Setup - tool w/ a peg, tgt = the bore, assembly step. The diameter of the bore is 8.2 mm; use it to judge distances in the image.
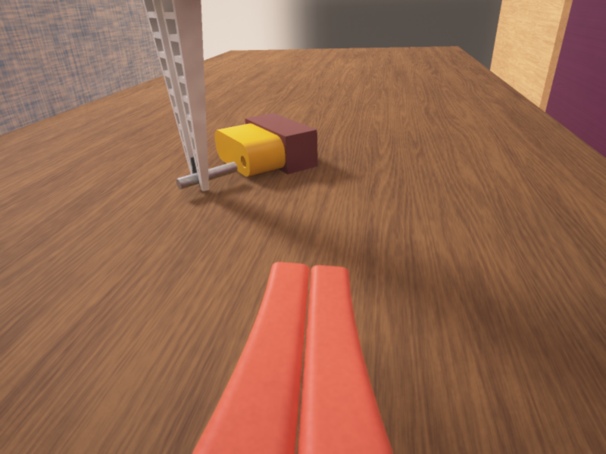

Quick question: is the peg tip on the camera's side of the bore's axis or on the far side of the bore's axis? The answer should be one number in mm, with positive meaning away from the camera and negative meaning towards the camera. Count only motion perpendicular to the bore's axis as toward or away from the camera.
0.9

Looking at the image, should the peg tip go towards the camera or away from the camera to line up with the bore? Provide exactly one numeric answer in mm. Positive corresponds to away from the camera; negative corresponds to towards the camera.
-0.9

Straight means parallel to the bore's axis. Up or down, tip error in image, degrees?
Up 3°

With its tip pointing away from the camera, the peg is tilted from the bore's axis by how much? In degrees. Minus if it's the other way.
6

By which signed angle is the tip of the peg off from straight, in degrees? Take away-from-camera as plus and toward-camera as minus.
+6°
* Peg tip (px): (234, 166)
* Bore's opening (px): (243, 161)
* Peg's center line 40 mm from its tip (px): (184, 182)
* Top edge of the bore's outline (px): (242, 156)
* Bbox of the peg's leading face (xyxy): [232, 161, 237, 171]
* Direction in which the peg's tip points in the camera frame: [0.77, -0.34, 0.53]
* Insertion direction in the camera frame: [0.84, -0.29, 0.46]

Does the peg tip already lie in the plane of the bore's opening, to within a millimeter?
No
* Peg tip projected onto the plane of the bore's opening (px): (243, 164)
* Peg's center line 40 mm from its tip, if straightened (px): (182, 179)
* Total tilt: 6°
